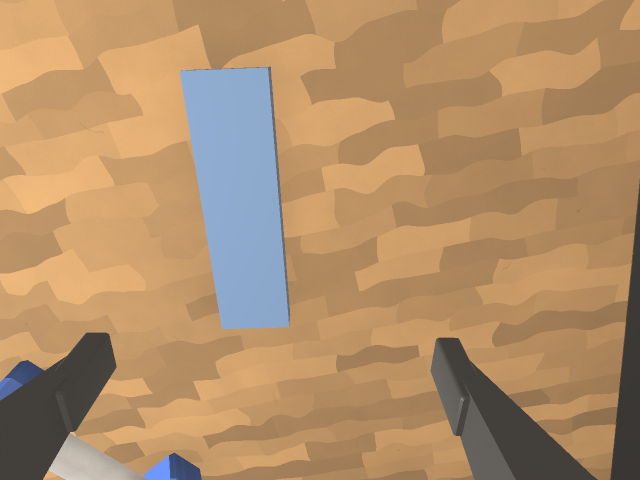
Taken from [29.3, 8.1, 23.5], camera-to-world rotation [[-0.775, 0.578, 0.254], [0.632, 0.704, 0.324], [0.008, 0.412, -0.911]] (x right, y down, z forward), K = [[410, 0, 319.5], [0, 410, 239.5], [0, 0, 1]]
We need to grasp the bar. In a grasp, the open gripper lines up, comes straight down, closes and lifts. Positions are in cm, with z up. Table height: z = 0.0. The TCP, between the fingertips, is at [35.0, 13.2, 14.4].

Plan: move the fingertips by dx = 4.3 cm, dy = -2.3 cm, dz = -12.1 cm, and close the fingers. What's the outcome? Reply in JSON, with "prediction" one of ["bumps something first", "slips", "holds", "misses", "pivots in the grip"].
{"prediction": "misses"}

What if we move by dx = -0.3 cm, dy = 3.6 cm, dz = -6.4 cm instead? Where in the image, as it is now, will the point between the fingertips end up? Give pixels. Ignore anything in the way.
[346, 304]

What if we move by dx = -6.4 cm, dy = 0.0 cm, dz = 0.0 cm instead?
[475, 215]

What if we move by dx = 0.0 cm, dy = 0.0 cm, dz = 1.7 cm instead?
[267, 398]
